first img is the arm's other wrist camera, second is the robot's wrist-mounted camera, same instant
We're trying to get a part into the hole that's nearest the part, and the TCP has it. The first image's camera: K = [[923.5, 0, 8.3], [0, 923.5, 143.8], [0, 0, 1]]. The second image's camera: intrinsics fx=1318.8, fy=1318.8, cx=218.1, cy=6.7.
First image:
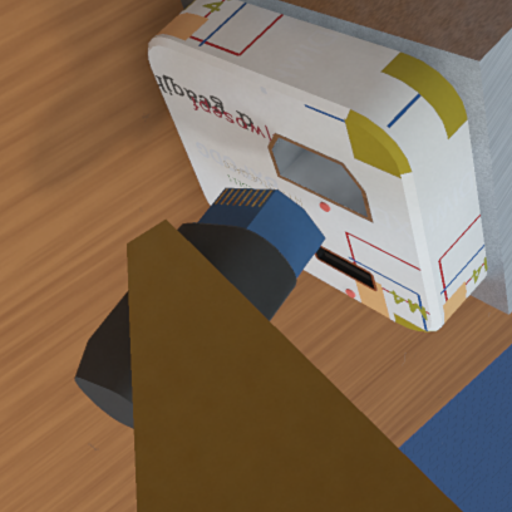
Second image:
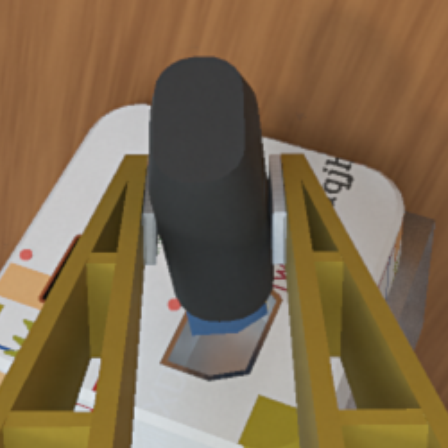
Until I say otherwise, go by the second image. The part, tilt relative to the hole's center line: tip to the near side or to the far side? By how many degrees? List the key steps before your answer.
Tip at (229, 277)
30 mm back along its center line: (207, 161)
If it were straight, that would be at (220, 137)
The difference has a component of 22.3 px to the near side
At about 6.23 px/mm, that's 22.3 / 6.23 = 3.6 mm
Its tail end leans asin(3.6 / 30) = 7° that way, so its tip points to the far side
So: 7 deg to the far side
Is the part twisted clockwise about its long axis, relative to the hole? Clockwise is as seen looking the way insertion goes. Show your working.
Across its tip, its midline runs from (192, 279) to (266, 275)
Matched to the hole, that would run from (195, 266) to (263, 288)
So it's rolled about 23° counterclockwise
So: No
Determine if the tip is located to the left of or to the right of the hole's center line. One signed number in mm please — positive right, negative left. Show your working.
Tip at (229, 277), hole at (226, 322)
Gap along the axis ≈ 10.0 mm
Pushed straight in, it lands at (231, 317)
Its miss has a component of 5.7 px right
Scale that way ≈ 6.9 px/mm
Offset = 5.7 / 6.9 = 0.8 mm
So: 0.8
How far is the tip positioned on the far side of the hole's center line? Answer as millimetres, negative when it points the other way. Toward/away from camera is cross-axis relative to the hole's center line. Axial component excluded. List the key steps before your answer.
The second image: tip at (229, 277), hole at (226, 322)
The first image: tip at (269, 210), hole at (316, 173)
Let g be the gap along the axis, d the offset away from the second image's camera, and s the offset to the right in the second image
s ≈ 0.8 mm
In the second image it looks 6.1 mm out along the axis: 0.54 g + 0.84 d = 6.1
In the first image it looks 9.1 mm out along the axis: 0.9 g + 0.38 d - 0.21 s = 9.1
Solving: g = 9.9 mm, d = 0.9 mm
So: 0.9
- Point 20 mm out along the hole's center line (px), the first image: (232, 258)
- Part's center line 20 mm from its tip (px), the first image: (196, 305)
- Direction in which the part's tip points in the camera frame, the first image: [0.64, -0.69, 0.33]
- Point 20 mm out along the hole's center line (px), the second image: (220, 239)
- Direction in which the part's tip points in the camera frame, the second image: [0.10, 0.63, 0.77]
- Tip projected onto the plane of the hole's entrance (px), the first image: (309, 169)
